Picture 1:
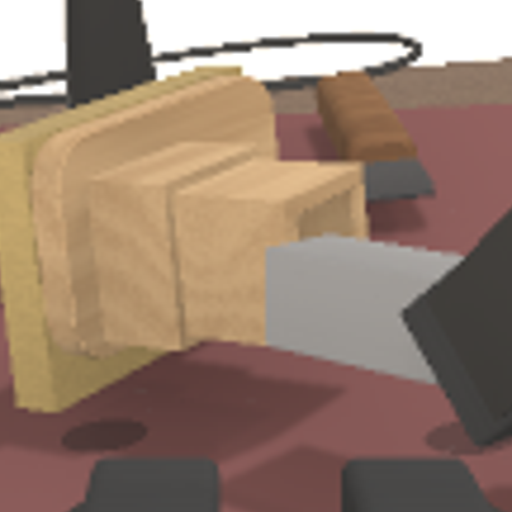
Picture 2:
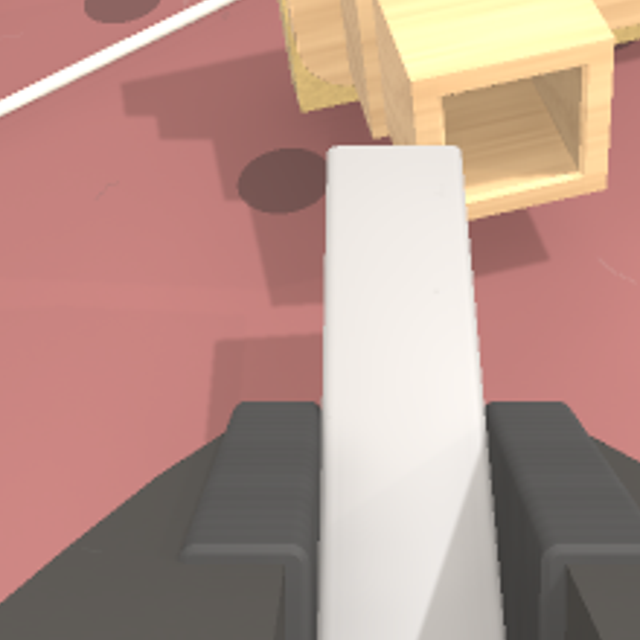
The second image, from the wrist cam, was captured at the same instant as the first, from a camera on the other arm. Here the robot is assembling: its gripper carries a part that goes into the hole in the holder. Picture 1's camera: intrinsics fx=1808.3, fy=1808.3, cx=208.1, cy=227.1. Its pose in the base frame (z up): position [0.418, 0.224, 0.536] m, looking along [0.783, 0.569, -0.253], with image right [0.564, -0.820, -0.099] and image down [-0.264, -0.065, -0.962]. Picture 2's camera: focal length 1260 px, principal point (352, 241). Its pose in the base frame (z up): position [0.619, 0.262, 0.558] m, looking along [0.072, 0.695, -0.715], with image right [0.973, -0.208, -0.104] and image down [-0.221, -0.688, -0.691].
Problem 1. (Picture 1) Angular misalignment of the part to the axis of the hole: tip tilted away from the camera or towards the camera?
away
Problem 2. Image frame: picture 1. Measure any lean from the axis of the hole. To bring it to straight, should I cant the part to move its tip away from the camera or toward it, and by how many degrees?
Tip toward the camera, 11°
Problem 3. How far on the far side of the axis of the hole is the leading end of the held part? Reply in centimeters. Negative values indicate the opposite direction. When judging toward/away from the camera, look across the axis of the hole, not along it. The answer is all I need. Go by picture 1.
-1.5
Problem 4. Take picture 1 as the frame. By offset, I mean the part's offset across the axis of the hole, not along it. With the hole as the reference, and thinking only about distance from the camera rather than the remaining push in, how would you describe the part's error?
Closer to the camera than the target
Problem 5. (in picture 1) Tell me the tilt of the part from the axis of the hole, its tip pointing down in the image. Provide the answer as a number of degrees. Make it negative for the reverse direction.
-4
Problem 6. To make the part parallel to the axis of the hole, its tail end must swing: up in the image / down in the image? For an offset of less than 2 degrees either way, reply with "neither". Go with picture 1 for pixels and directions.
up
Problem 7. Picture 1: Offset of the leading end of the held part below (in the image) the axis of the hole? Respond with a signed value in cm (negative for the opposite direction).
0.6
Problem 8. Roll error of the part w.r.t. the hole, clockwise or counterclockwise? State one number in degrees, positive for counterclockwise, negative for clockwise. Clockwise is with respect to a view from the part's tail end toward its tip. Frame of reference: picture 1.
-6
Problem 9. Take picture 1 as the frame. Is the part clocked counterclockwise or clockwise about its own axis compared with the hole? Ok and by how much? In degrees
6 degrees clockwise
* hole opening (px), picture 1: (330, 255)
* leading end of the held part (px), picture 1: (300, 289)
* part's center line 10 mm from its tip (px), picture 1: (350, 299)
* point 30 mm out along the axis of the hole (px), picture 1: (504, 270)
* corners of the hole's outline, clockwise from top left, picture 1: (298, 218), (352, 191), (361, 289), (307, 321)
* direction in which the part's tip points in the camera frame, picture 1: [-0.68, -0.12, 0.72]
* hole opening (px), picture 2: (514, 138)
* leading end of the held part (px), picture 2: (393, 194)
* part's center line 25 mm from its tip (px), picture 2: (398, 365)
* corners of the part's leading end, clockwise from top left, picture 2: (326, 146), (461, 145), (454, 239), (329, 240)
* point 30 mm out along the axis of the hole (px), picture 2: (602, 325)
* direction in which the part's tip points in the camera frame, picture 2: [0.00, -0.72, 0.70]
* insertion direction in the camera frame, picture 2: [-0.21, -0.69, 0.69]
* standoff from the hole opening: 0.4 cm
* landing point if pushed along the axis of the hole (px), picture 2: (384, 171)
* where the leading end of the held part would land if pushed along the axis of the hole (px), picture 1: (277, 287)
